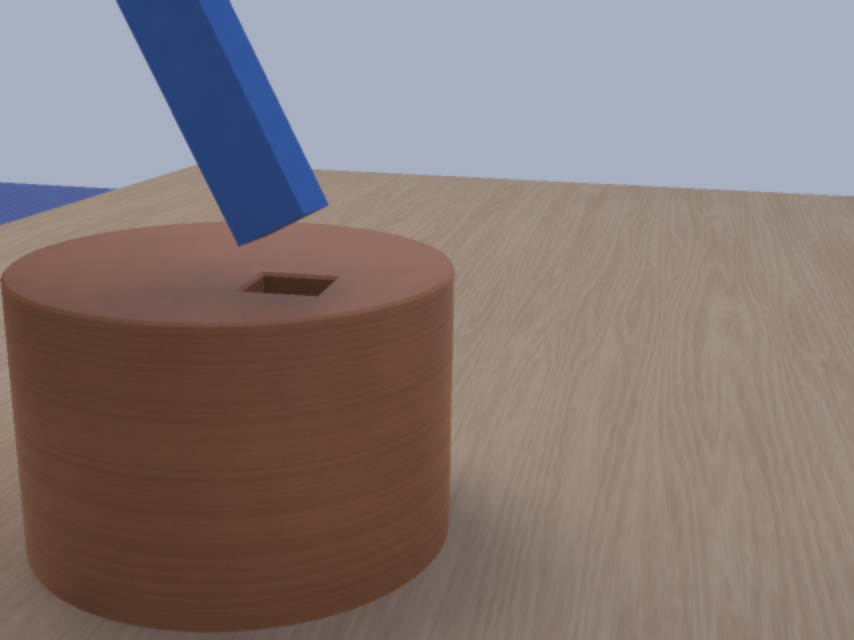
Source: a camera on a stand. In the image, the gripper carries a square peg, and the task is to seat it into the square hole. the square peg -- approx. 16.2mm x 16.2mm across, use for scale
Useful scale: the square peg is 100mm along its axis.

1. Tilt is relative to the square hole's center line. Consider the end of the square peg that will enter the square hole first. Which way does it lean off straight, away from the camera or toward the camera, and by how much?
Toward the camera, 13°
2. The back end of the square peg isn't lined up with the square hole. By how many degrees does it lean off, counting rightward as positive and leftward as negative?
-25°
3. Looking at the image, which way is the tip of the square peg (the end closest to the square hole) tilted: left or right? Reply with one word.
right
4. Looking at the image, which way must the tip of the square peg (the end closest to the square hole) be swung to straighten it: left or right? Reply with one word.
left
